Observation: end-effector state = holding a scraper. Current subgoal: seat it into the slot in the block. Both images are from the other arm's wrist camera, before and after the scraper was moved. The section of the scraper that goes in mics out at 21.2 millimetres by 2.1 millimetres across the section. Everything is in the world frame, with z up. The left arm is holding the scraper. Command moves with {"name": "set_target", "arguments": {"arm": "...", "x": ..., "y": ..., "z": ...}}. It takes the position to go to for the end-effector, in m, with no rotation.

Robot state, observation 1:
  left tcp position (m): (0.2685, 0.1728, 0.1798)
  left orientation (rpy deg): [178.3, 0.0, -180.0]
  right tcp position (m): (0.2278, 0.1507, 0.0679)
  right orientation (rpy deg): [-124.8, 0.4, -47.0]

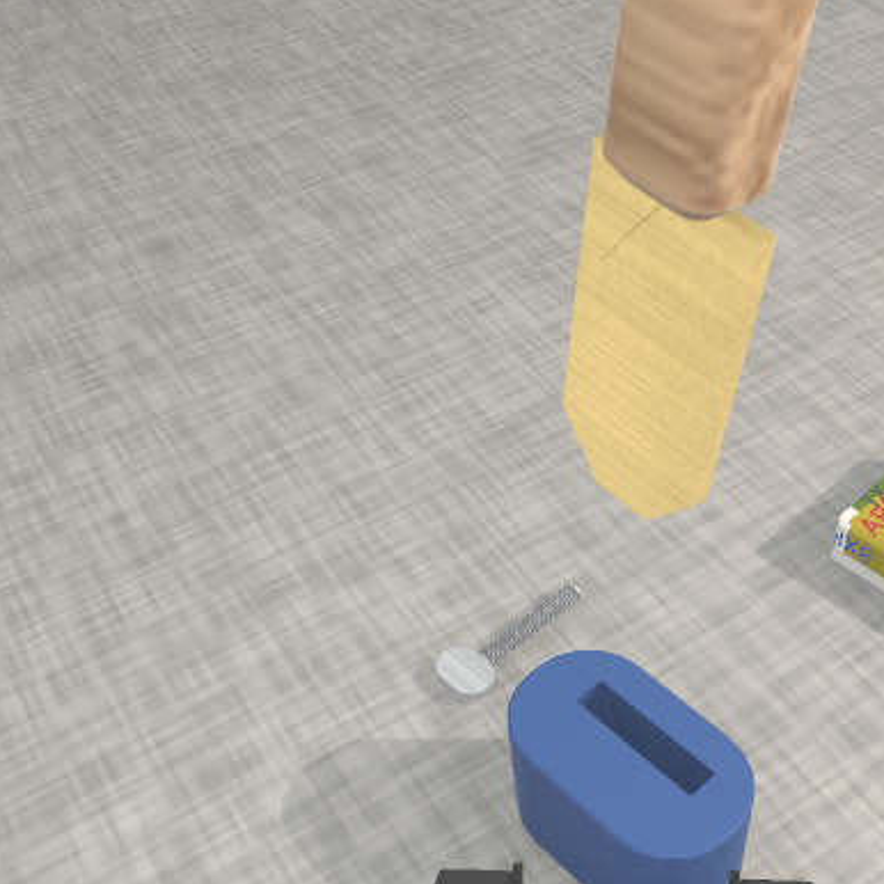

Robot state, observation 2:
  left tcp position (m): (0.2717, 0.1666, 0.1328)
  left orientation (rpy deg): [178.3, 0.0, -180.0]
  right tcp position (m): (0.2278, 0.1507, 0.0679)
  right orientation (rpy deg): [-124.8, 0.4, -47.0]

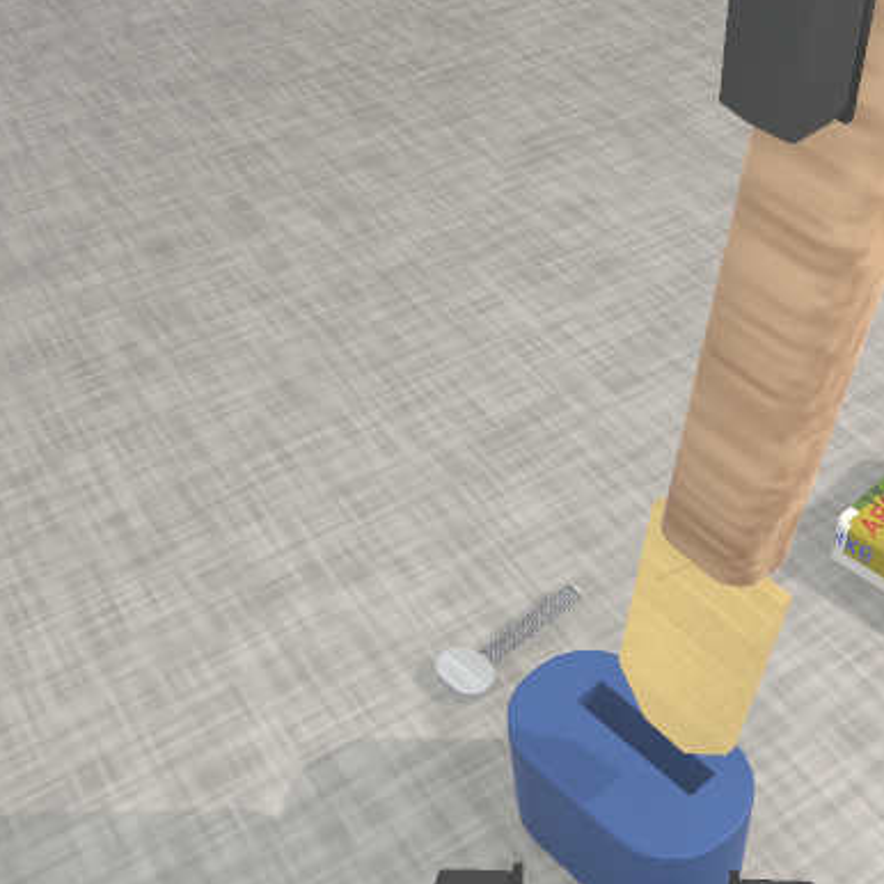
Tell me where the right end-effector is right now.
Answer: (0.2278, 0.1507, 0.0679)
